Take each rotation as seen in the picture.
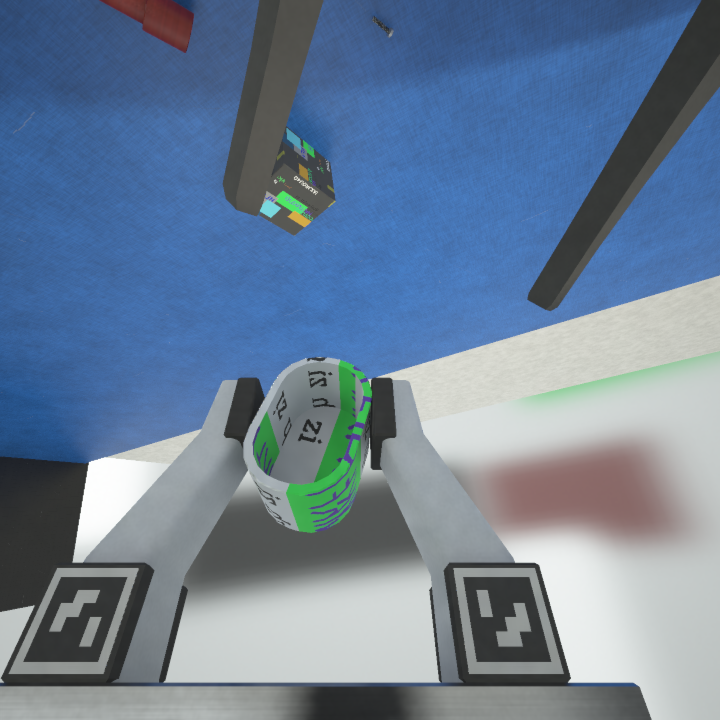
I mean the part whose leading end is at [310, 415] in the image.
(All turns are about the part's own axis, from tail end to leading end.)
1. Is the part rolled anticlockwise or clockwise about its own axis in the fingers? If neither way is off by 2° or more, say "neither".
Clockwise
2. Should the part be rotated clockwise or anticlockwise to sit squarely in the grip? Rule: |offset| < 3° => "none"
Anticlockwise
